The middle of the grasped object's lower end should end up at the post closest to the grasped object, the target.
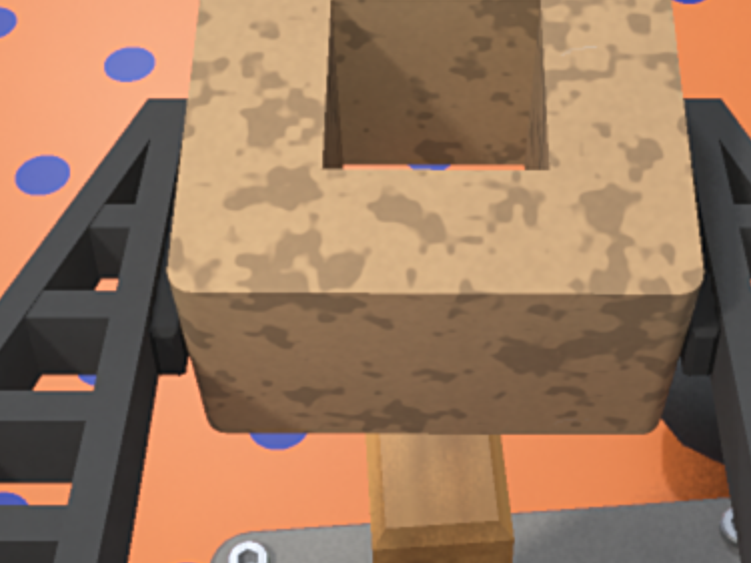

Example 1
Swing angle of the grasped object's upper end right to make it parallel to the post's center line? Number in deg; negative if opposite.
0

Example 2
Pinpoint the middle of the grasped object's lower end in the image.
(433, 241)

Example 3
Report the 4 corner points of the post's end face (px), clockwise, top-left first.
(379, 431), (486, 424), (498, 520), (385, 528)

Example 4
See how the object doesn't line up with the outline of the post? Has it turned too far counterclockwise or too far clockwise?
clockwise

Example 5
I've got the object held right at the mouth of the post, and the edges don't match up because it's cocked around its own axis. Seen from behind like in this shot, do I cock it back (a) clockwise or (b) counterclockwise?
b

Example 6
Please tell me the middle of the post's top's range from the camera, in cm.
15.2 cm

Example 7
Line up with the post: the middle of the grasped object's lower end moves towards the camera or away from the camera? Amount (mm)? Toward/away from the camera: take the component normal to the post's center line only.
towards, 0.2 mm

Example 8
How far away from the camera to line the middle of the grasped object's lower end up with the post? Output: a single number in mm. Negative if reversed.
-0.2

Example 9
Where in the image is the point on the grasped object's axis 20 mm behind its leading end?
(435, 91)

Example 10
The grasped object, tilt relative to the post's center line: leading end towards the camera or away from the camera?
away

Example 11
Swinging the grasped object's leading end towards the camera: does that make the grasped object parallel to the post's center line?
yes

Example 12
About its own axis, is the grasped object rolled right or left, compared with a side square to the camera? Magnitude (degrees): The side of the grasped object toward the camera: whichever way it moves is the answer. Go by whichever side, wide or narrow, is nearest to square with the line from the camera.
right, 1°

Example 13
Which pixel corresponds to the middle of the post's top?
(437, 474)

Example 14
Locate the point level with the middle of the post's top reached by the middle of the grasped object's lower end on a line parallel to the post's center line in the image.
(432, 472)

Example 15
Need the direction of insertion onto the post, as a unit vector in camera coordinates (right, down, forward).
[0.00, 0.67, 0.74]
